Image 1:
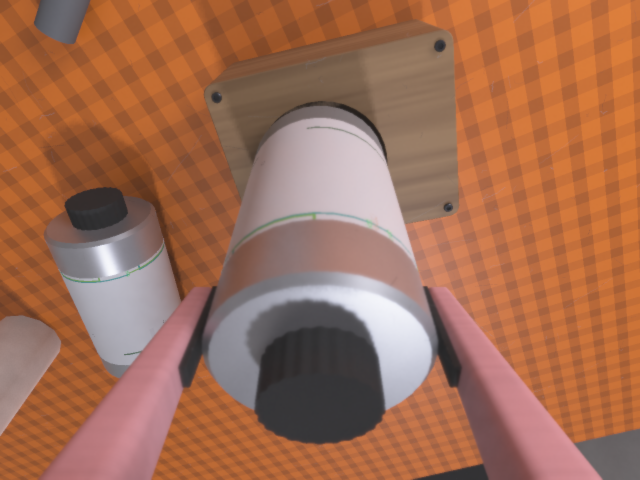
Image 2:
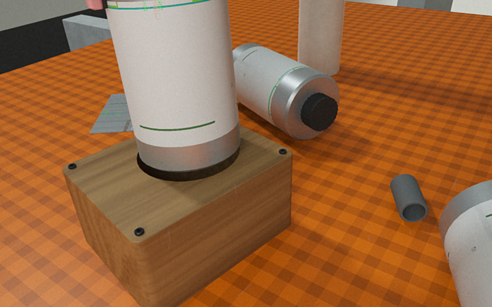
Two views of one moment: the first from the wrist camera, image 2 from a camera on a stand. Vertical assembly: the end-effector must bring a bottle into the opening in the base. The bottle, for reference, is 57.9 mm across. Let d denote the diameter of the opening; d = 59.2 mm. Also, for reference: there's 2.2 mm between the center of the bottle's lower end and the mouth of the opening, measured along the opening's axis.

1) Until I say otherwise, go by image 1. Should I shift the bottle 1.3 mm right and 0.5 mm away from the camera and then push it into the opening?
Not yet. Swing the bottle's tail end 4° towards the camera, pivoting on its leading end. Then make that move, and slide it straight in.
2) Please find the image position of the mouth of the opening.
[322, 167]
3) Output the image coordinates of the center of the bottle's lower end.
[319, 168]
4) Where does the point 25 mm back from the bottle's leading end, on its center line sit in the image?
[319, 196]
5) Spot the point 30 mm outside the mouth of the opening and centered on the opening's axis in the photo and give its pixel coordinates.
[323, 196]
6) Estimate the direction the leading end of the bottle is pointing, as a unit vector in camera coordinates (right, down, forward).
[0.00, -0.60, 0.80]
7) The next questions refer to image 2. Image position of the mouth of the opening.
[188, 151]
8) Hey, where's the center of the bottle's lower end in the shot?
[190, 147]
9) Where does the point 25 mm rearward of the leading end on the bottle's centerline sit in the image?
[184, 107]
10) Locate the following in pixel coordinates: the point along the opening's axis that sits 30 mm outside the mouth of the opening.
[182, 104]
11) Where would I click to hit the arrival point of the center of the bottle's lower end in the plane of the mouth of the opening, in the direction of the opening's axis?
[191, 150]
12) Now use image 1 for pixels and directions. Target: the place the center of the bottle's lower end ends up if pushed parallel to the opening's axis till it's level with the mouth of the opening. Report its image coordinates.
[319, 166]
